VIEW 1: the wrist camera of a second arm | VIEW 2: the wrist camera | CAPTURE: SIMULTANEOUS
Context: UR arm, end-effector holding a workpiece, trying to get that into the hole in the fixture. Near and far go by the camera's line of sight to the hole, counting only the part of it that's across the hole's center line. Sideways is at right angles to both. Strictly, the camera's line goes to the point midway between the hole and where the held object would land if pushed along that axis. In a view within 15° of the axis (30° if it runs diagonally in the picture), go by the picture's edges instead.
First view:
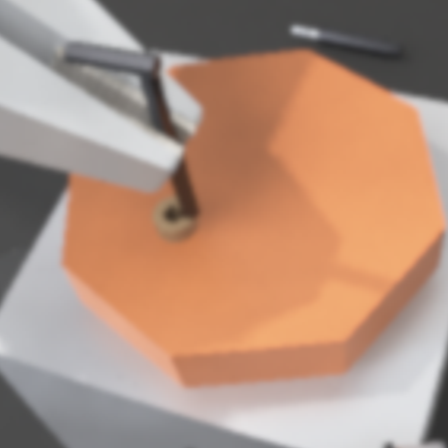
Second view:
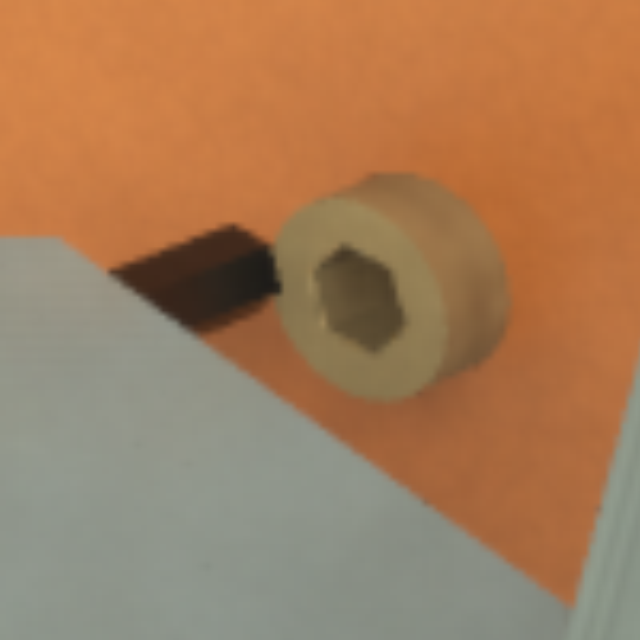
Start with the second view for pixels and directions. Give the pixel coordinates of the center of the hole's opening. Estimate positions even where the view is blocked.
x=356, y=300
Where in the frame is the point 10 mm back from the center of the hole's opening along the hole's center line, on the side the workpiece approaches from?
x=208, y=366
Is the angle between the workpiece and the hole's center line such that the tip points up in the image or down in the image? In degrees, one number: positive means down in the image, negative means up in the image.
+1
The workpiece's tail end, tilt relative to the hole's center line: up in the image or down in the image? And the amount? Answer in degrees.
Up, 1°
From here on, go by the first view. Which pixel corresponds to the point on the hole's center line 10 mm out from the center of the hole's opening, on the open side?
x=165, y=185
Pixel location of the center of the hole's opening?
x=173, y=213
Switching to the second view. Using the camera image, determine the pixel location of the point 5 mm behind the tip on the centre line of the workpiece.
x=175, y=296
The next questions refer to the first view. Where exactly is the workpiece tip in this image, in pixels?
x=191, y=212
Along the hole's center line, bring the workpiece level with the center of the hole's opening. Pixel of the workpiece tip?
x=192, y=218
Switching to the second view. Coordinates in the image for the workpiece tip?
x=248, y=267
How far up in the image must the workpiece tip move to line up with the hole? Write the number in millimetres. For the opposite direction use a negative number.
-3.2
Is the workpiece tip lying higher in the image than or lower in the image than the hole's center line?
Higher
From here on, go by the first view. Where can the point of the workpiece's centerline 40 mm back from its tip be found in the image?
x=152, y=84
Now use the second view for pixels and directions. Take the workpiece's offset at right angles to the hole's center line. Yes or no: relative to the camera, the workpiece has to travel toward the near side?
Yes
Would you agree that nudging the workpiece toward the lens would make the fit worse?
No
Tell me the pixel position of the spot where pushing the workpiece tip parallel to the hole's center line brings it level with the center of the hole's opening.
x=276, y=255
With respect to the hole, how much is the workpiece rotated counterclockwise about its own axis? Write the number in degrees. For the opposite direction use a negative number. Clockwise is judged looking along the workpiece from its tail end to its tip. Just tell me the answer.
-1
